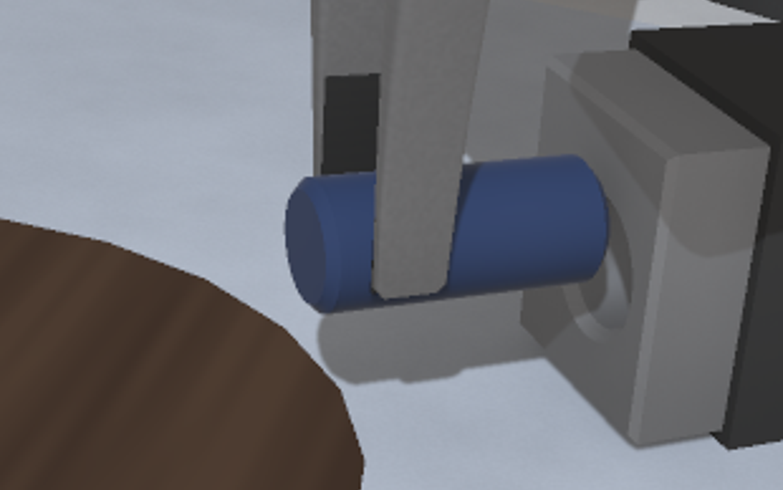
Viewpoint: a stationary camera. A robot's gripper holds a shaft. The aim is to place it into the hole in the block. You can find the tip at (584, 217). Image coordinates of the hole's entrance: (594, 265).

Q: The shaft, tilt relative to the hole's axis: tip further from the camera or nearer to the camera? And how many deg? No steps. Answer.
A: 0°
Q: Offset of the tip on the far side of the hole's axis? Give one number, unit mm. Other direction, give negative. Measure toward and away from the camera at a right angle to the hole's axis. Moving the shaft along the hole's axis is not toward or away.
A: -4
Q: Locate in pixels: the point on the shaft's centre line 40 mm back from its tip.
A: (341, 243)
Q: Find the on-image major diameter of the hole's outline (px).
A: 132 px
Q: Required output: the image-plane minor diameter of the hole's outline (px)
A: 61 px
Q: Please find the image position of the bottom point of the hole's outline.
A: (601, 330)
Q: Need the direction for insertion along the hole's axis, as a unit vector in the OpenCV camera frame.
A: [0.87, -0.16, 0.47]
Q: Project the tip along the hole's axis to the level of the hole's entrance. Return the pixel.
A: (600, 216)
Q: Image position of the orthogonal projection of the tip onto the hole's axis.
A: (578, 267)
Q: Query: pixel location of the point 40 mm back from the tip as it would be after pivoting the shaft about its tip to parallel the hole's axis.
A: (341, 243)
